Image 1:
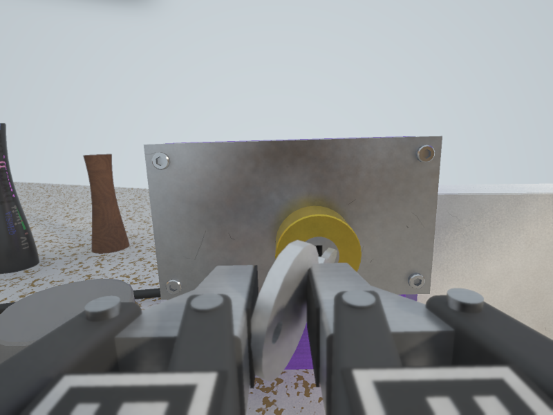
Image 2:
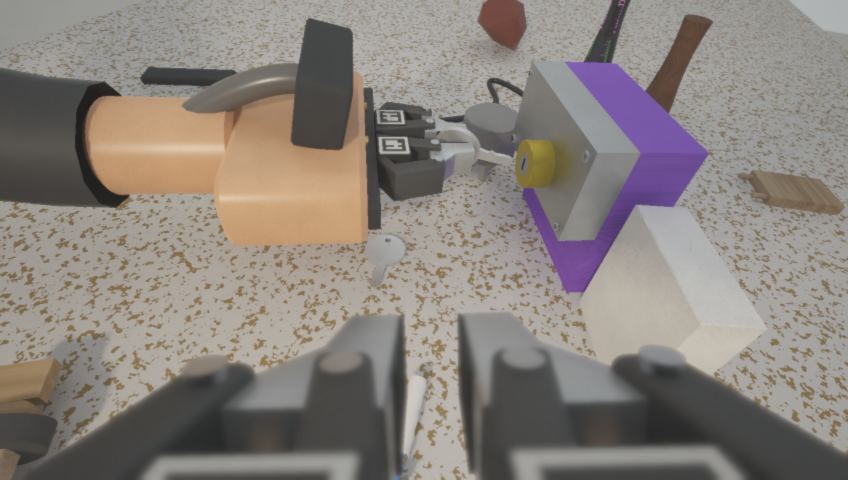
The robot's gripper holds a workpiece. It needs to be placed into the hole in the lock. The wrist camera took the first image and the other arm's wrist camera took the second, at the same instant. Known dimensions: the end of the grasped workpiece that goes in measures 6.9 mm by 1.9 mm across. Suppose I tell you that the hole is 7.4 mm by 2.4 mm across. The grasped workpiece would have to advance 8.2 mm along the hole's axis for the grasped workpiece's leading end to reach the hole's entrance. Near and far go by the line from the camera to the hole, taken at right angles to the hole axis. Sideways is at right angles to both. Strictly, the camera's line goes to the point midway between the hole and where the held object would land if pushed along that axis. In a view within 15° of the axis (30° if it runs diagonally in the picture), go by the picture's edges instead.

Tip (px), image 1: [333, 253]
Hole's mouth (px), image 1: [318, 256]
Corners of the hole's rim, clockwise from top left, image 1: [314, 245], [322, 245], [322, 267], [314, 267]
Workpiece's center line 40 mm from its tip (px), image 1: [269, 330]
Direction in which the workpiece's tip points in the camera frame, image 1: [0.44, -0.21, 0.88]
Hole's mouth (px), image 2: [523, 164]
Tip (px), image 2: [512, 161]
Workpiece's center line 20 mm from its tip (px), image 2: [477, 152]
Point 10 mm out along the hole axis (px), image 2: [506, 164]
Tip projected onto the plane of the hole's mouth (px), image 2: [527, 161]
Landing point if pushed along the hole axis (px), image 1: [329, 243]
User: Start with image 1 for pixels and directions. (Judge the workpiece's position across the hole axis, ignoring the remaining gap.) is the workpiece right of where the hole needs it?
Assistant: yes
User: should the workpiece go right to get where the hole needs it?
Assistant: no
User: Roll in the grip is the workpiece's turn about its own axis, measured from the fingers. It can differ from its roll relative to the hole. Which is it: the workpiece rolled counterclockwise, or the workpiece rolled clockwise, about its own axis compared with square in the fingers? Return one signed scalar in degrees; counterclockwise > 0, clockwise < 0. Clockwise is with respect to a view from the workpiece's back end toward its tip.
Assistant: -8.5
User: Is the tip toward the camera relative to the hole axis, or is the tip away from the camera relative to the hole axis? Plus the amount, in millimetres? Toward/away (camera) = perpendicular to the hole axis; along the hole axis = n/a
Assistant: Toward, 3 mm
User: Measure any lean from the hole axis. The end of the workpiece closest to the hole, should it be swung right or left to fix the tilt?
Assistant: It should be swung left.
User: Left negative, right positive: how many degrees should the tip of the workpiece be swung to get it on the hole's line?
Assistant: -23.9°
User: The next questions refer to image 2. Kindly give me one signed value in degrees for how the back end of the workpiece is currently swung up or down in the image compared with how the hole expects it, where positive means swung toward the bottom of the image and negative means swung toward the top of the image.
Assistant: -14.0°
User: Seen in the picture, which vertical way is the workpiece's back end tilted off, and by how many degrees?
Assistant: Up, 14.0°
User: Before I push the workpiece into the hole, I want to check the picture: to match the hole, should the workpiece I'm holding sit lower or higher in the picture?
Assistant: lower
